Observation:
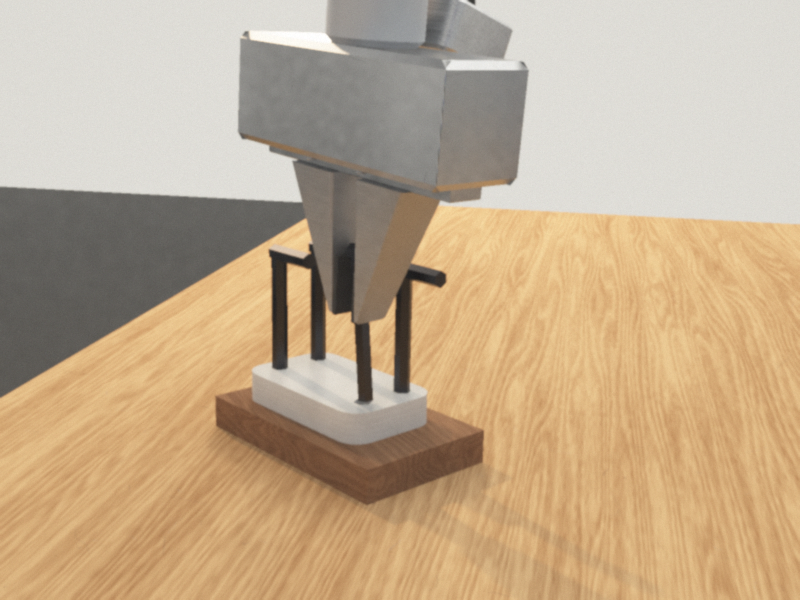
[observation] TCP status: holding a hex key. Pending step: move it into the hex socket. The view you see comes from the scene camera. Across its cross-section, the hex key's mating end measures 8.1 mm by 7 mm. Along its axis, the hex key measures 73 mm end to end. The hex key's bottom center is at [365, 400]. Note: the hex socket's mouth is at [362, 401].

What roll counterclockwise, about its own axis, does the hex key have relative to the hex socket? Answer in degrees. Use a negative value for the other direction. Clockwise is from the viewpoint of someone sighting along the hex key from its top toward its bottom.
20
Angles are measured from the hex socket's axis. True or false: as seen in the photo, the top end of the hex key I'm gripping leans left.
True
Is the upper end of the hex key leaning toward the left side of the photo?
Yes
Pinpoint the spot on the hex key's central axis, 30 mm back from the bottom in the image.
[362, 336]
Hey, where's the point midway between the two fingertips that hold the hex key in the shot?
[357, 316]
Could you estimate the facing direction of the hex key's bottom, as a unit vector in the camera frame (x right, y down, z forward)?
[0.04, 0.98, 0.19]
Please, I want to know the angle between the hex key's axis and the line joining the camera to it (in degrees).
74°
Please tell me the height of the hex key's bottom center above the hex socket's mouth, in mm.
1.7 mm
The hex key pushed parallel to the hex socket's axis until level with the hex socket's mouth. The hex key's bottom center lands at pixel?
[365, 403]
